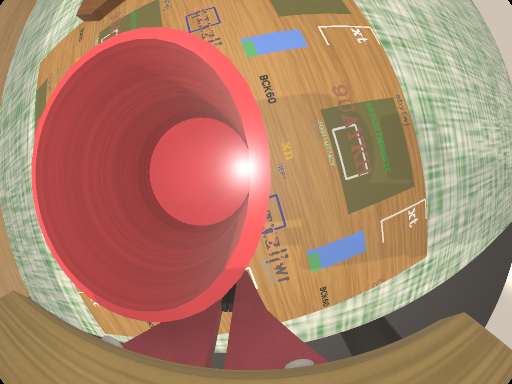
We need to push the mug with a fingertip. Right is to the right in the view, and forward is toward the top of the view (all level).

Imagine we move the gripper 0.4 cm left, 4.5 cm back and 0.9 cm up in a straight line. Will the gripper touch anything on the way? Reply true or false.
false
